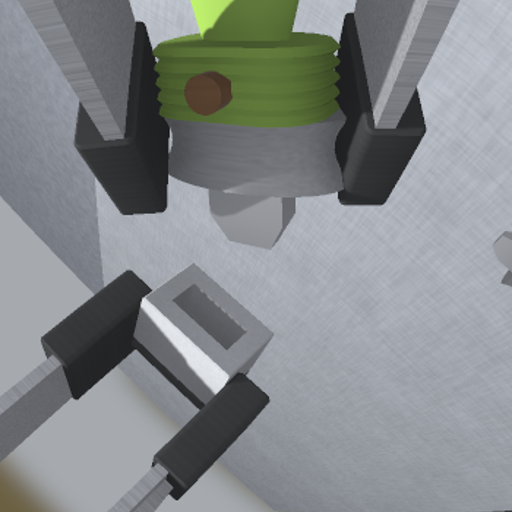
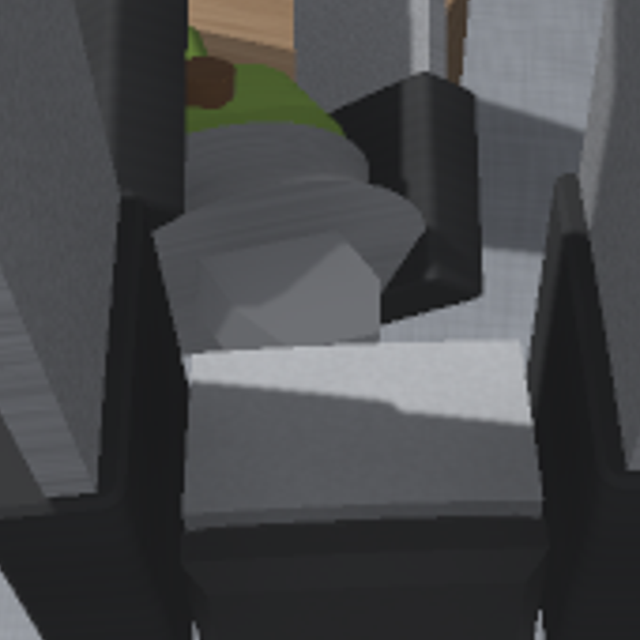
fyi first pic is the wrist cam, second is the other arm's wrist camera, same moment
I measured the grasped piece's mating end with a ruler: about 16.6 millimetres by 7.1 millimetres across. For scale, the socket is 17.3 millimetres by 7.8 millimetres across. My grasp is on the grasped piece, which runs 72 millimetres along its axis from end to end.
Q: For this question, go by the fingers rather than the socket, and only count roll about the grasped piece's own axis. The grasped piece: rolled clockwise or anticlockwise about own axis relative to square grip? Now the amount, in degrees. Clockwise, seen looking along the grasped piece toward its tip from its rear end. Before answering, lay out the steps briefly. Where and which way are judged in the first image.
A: Across its tip, its midline runs from [233, 236] to [274, 245]
Square in the fingers, that would run from [231, 241] to [276, 239]
So it's rolled about 27° clockwise
Final answer: clockwise, 27°

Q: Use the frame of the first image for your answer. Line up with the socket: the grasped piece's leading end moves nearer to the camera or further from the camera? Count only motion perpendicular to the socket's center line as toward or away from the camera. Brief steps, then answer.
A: The first image: tip at [253, 240], socket at [209, 315]
The second image: tip at [335, 357], socket at [358, 411]
Let g be the gap along the axis, d the offset away from the first image's camera, and s the offset to the right in the first image
s ≈ 1.7 mm
In the first image it looks 18.8 mm out along the axis: 0.59 g + 0.81 d - 0.01 s = 18.8
In the second image it looks 5.7 mm out along the axis: 0.73 g - 0.63 d - 0.24 s = 5.7
Solving: g = 17.4 mm, d = 10.5 mm
Final answer: nearer

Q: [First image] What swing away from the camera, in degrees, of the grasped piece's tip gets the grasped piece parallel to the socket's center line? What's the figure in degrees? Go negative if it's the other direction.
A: 11

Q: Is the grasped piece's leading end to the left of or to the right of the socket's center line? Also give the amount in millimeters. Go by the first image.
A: right, 1.7 mm

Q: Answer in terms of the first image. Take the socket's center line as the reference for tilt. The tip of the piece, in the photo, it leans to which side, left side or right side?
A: right

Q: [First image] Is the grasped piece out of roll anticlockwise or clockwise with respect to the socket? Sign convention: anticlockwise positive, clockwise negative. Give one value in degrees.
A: 10

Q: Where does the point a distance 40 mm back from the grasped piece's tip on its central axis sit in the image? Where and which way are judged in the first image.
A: [245, 56]

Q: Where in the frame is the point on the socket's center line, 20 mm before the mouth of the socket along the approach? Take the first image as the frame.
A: [234, 262]

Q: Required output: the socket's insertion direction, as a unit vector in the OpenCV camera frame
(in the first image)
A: [-0.30, 0.56, 0.77]

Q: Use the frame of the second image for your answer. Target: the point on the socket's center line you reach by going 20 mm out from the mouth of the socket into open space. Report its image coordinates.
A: [352, 265]

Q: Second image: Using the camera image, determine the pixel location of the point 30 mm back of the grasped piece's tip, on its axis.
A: [218, 209]

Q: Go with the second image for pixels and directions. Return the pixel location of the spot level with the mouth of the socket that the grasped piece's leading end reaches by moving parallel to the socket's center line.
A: [339, 486]

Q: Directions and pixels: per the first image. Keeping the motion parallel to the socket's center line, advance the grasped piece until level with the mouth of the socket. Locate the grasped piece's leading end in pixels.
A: [231, 287]
